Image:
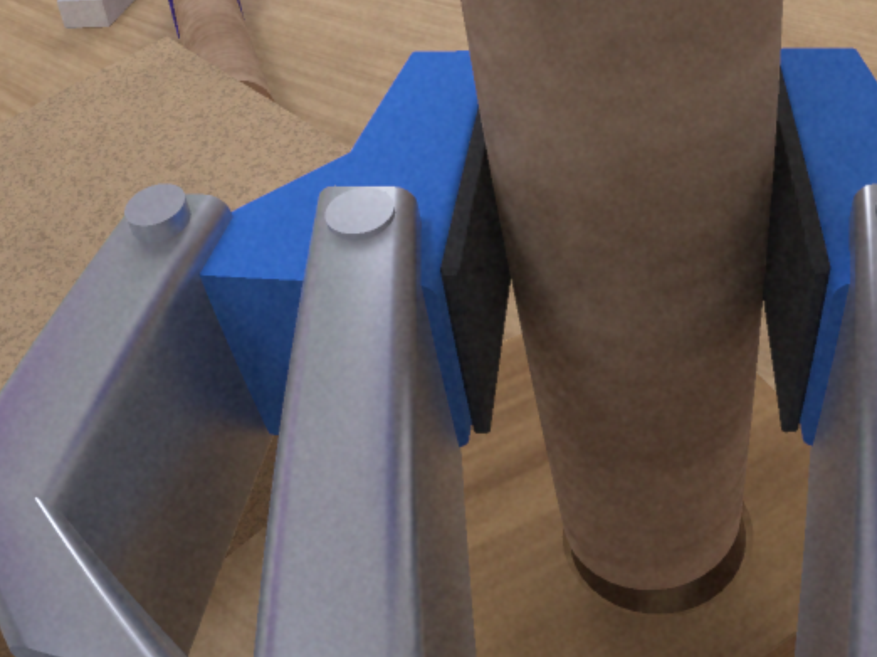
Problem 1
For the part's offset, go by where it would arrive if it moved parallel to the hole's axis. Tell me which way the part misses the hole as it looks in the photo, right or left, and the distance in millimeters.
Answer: Left, 0.9 millimeters

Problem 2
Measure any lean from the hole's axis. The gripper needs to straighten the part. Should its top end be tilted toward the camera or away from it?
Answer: away

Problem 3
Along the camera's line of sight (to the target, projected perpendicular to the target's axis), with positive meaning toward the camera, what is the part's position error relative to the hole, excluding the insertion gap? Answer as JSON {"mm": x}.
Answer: {"mm": 0.6}

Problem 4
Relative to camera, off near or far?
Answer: Near

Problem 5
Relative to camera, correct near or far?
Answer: Far

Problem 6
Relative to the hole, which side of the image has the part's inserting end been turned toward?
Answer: Right

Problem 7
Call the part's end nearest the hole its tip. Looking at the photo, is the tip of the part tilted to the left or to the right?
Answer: To the right.

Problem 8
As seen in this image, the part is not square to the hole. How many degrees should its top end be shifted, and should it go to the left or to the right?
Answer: 2 degrees, to the right
